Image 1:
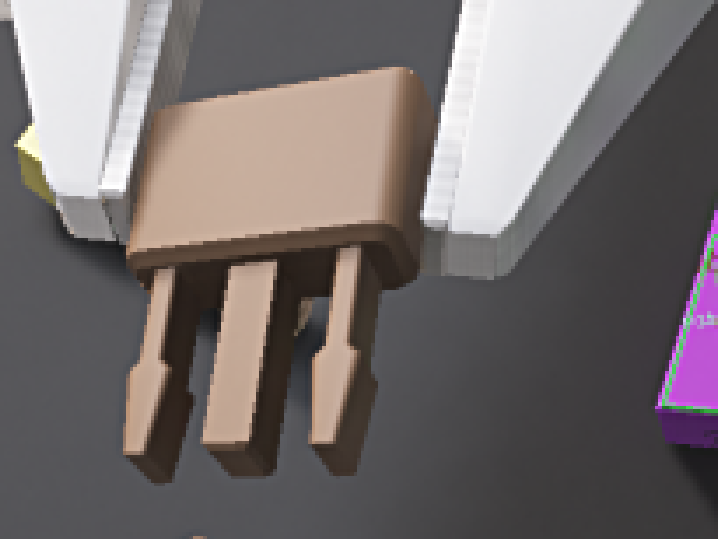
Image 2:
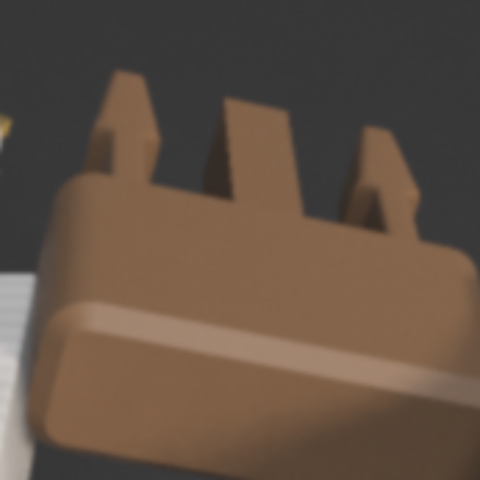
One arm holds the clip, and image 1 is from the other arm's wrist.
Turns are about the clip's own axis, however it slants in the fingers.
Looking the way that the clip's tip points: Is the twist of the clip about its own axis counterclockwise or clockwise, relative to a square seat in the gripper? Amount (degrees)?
clockwise, 15°
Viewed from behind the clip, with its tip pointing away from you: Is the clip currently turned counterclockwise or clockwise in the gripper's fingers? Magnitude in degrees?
clockwise, 15°
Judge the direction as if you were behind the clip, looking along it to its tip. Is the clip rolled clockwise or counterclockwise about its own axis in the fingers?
clockwise
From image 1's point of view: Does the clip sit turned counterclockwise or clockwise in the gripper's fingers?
counterclockwise
